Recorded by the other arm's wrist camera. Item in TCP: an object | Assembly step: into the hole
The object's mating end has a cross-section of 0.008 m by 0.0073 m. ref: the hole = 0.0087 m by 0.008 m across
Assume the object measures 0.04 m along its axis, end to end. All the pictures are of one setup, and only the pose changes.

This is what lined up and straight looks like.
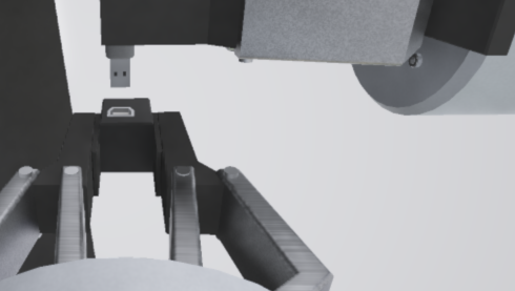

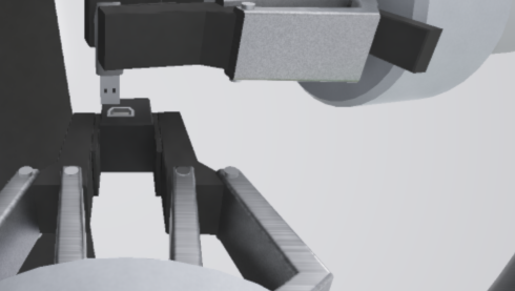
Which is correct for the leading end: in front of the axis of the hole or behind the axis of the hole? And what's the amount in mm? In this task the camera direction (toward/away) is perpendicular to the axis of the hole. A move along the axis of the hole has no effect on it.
1.0 mm behind

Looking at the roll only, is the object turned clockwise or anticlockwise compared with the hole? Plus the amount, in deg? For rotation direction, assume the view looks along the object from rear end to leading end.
3 degrees anticlockwise

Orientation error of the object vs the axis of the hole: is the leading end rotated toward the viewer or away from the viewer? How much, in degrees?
8 degrees toward

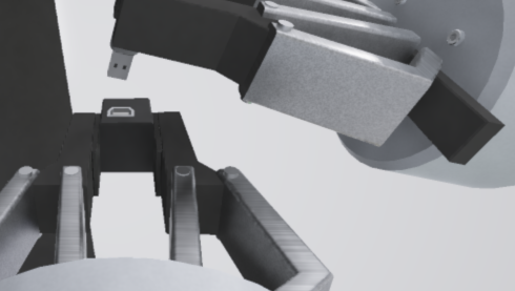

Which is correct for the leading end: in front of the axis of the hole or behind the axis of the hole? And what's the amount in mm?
0.0 mm

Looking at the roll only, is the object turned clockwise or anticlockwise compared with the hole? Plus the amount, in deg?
2 degrees anticlockwise

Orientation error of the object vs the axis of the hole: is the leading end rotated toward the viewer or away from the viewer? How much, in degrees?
14 degrees away

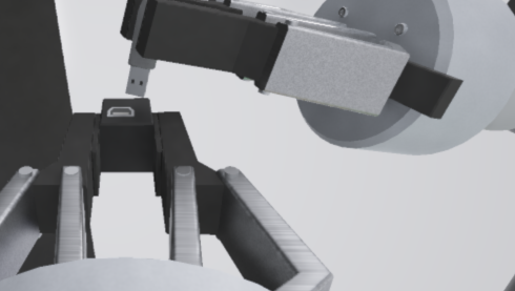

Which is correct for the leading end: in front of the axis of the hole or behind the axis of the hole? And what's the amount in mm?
6.3 mm behind

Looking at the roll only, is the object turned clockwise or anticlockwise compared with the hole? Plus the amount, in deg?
10 degrees clockwise

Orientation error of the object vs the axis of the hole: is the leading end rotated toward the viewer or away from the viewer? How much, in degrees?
9 degrees toward

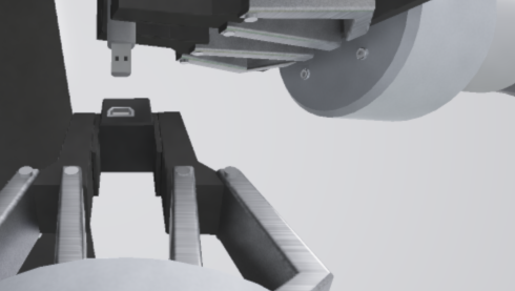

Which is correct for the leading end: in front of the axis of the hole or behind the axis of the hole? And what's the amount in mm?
0.1 mm in front

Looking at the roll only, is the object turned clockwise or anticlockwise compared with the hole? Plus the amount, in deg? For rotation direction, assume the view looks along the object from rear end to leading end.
2 degrees anticlockwise

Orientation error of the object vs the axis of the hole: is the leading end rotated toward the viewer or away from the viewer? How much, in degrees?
32 degrees toward
